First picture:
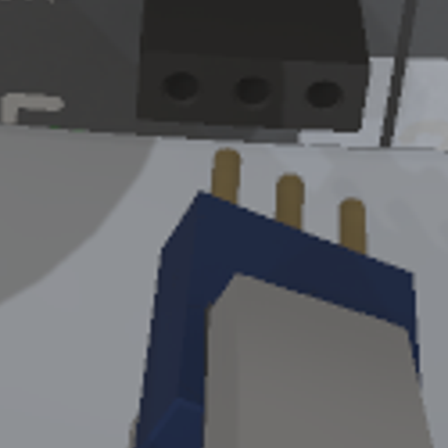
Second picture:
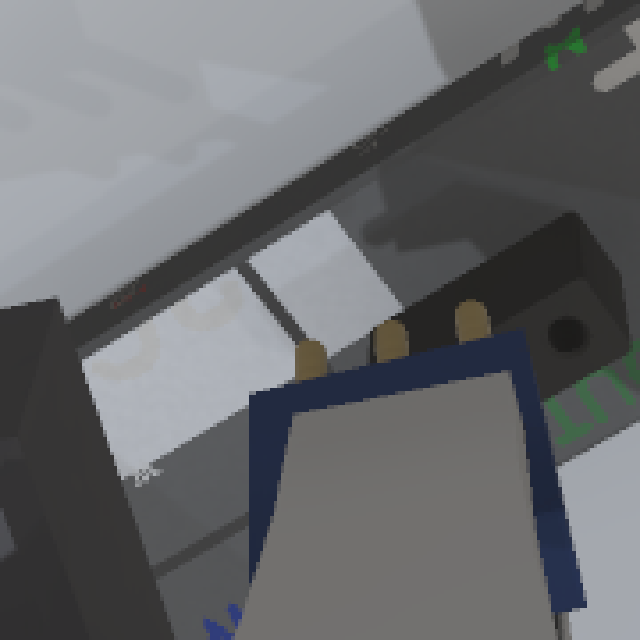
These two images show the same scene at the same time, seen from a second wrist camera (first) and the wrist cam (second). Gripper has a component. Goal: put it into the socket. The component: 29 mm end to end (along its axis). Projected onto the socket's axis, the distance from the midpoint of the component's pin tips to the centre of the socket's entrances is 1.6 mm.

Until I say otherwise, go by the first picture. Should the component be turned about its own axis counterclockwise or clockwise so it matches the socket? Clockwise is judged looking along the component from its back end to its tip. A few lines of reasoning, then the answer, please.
Across its tip, its midline runs from [216, 154] to [362, 212]
Matched to the socket, that would run from [208, 176] to [371, 190]
So it's rolled about 21° clockwise
So: Counterclockwise

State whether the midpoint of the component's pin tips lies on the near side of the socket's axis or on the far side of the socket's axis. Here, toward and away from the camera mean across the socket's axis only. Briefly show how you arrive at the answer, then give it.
The first picture: tip at [290, 184], socket at [252, 93]
The second picture: tip at [390, 334], socket at [498, 377]
Let g be the gap along the axis, d the offset away from the first picture's camera, and s the offset to the right in the first picture
s ≈ 2.3 mm
In the first picture it looks 6.9 mm out along the axis: 0.59 g + 0.81 d - 0.01 s = 6.9
In the second picture it looks -2.9 mm out along the axis: 0.49 g - 0.67 d + 0.56 s = -2.9
Solving: g = 1.6 mm, d = 7.4 mm
So: Far side

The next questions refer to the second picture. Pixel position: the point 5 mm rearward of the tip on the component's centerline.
[394, 372]

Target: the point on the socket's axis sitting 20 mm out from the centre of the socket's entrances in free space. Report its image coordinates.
[506, 552]

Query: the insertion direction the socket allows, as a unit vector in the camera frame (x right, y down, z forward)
[0.00, -0.47, 0.89]

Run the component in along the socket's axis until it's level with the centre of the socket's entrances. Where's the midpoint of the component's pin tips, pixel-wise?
[390, 322]

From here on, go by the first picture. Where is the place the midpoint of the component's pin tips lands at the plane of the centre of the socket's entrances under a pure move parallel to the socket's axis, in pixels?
[289, 170]

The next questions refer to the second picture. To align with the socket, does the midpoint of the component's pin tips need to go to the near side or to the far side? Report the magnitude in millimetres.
4.0 mm to the far side

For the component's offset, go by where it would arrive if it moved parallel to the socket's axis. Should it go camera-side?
No.
